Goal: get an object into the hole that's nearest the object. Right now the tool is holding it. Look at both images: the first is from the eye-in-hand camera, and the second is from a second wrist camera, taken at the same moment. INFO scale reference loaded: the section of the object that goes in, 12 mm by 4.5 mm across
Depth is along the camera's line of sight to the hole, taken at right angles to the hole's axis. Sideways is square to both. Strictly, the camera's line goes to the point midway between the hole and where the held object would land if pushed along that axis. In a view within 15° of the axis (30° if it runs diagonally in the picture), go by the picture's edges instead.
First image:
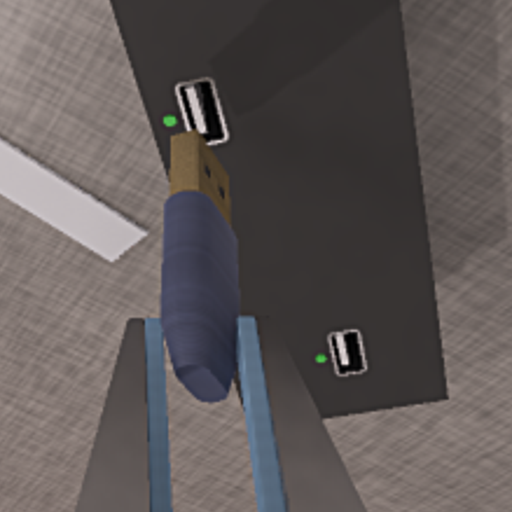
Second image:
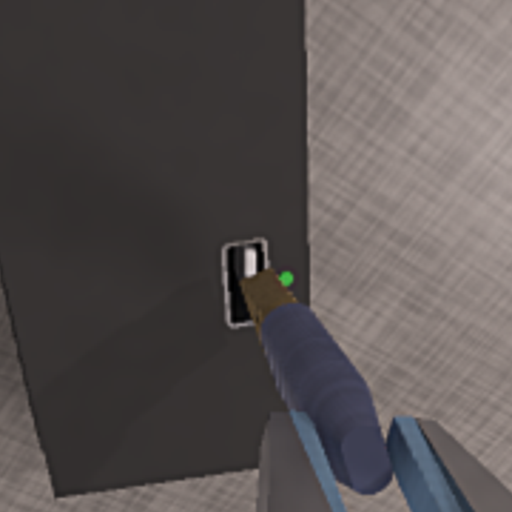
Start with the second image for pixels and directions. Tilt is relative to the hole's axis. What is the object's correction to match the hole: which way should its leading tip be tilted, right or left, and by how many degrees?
Right, 7 degrees
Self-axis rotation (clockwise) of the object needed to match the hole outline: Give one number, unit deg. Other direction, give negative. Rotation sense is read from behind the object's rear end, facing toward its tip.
+13
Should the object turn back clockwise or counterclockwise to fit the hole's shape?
clockwise
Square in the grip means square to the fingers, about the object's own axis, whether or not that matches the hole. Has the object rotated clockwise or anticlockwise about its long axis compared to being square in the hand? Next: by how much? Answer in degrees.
Anticlockwise, 27 deg
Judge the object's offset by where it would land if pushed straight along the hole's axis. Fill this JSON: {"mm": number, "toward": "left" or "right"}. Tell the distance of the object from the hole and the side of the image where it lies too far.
{"mm": 1.4, "toward": "right"}
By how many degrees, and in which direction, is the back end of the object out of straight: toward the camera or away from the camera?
4°, toward the camera
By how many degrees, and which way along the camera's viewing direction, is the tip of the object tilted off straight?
4° away from the camera
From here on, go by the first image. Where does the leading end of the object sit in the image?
(200, 156)
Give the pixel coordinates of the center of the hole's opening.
(202, 112)
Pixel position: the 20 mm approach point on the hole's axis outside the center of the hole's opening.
(213, 203)
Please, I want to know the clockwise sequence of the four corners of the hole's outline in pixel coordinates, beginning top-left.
(177, 86), (209, 79), (225, 138), (195, 144)
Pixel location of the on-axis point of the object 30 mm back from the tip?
(201, 339)
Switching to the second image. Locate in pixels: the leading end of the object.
(267, 310)
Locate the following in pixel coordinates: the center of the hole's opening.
(246, 284)
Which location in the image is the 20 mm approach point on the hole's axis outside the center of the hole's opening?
(275, 365)
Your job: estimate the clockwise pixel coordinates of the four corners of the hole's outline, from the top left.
(225, 247), (263, 241), (266, 319), (230, 324)
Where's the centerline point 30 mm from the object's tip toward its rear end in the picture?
(347, 431)
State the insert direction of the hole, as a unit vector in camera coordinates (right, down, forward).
[-0.02, -0.61, 0.79]
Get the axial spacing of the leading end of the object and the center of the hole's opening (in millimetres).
8.9 mm
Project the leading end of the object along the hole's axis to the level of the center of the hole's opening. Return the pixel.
(254, 276)
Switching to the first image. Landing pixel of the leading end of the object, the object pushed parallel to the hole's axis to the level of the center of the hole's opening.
(196, 118)
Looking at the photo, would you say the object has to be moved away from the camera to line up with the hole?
No
